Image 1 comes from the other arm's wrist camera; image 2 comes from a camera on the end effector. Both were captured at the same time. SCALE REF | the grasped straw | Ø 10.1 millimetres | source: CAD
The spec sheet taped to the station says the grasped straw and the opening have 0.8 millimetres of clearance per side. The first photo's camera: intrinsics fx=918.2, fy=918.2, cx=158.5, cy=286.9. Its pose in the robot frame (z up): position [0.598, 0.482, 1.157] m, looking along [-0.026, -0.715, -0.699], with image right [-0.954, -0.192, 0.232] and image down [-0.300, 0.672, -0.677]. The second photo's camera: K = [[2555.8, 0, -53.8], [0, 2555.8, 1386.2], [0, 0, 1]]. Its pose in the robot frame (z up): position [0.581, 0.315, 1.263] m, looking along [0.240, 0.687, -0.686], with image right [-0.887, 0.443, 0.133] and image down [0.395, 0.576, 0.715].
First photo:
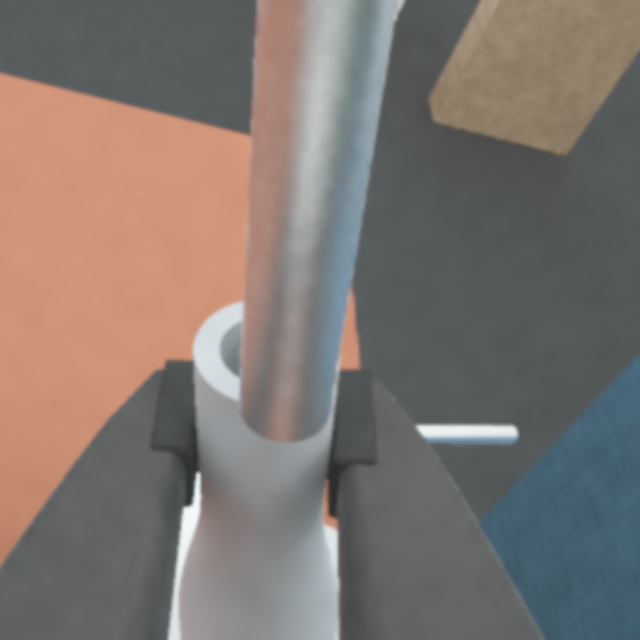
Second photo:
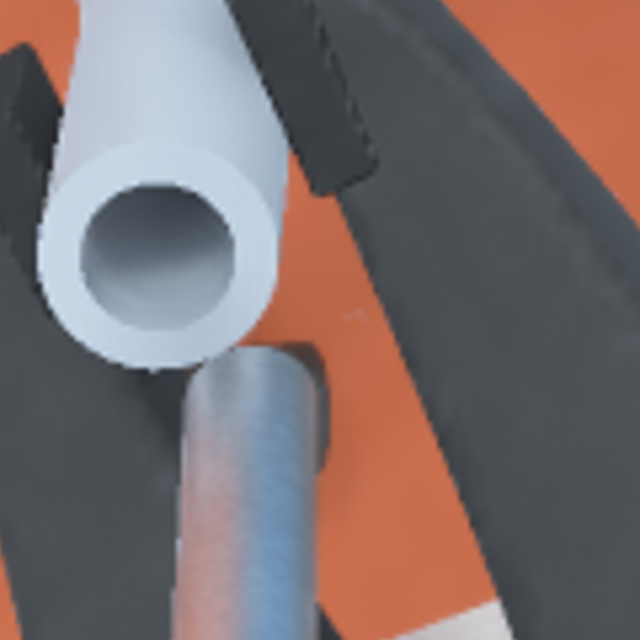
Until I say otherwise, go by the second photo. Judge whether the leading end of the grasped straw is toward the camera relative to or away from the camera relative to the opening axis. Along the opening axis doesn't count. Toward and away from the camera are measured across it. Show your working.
The second photo: tip at x=250, y=405, opening at x=157, y=259
The first photo: tip at x=284, y=405, opening at x=266, y=349
Let g be the gap along the axis, d the offset away from the second photo's camera, and s the offset to the right in the second photo
s ≈ 8.3 mm
In the second photo it looks 9.2 mm out along the axis: 0.5 g + 0.87 d - 0.03 s = 9.2
In the first photo it looks -6.1 mm out along the axis: 0.69 g - 0.61 d - 0.4 s = -6.1
Solving: g = 3.7 mm, d = 8.7 mm
=> away
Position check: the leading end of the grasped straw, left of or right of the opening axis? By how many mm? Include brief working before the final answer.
Tip at x=250, y=405, opening at x=157, y=259
Gap along the axis ≈ 3.7 mm
Pushed straight in, it lands at x=253, y=378
Its miss has a component of 110.3 px right
Scale that way ≈ 13.26 px/mm
Offset = 110.3 / 13.26 = 8.3 mm
=> right, 8.3 mm
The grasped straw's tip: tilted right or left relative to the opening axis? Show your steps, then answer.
Tip at x=250, y=405
20 mm back along its center line: x=246, y=573
If it were straight, that would be at x=234, y=566
The difference has a component of 13.0 px right
At about 14.04 px/mm, that's 13.0 / 14.04 = 0.9 mm
Its rear end leans asin(0.9 / 20) = 3° that way, so its tip points left
=> left
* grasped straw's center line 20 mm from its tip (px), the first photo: x=297, y=276
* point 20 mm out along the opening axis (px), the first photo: x=271, y=221
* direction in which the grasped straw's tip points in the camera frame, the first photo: [0.03, 0.70, 0.71]
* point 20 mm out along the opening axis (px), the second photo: x=134, y=414
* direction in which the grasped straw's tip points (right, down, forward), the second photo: [0.08, -0.82, 0.57]
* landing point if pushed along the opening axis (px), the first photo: x=282, y=426
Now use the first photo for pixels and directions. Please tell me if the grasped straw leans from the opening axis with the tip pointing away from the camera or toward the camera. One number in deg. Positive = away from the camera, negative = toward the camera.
2
